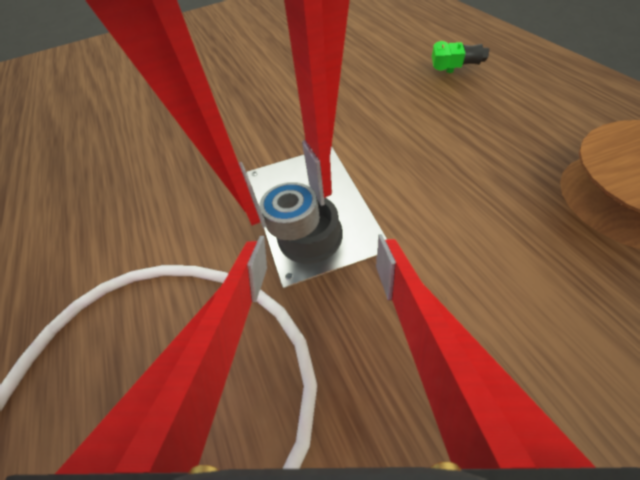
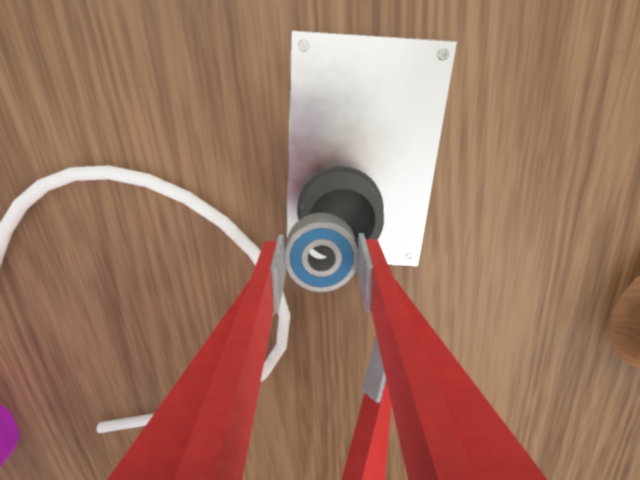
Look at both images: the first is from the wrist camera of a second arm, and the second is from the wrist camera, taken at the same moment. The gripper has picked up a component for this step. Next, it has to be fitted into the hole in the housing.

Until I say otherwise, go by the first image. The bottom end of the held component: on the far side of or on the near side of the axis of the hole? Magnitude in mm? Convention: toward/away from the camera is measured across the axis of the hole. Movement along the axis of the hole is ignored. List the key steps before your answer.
The first image: leading end at (292, 219), hole at (306, 217)
The second image: leading end at (320, 246), hole at (342, 221)
Let g be the gap along the axis, d the offset away from the first image's camera, and s the offset to the right in the first image
s ≈ -8.3 mm
In the first image it looks 0.5 mm out along the axis: 0.64 g + 0.76 d + 0.03 s = 0.5
In the second image it looks 9.2 mm out along the axis: 0.35 g - 0.87 d + 0.34 s = 9.2
Solving: g = 11.9 mm, d = -9.0 mm
Final answer: near side, 9.0 mm
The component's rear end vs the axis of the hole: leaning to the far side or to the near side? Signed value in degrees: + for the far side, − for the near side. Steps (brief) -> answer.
Leading end at (292, 219)
10 mm back along its center line: (289, 206)
If it were straight, that would be at (289, 207)
The difference has a component of 0.9 px to the far side
At about 1.4 px/mm, that's 0.9 / 1.4 = 0.6 mm
Its rear end leans asin(0.6 / 10) = 3° that way, so its leading end points to the near side
Final answer: 3
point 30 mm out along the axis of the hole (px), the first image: (299, 181)
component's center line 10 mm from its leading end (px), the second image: (321, 254)
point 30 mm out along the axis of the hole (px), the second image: (346, 248)
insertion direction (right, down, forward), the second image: [0.00, -0.39, 0.92]
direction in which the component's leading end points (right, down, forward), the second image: [-0.02, -0.33, 0.94]
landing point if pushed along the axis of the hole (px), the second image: (320, 236)
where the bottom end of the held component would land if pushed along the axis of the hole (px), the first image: (295, 231)
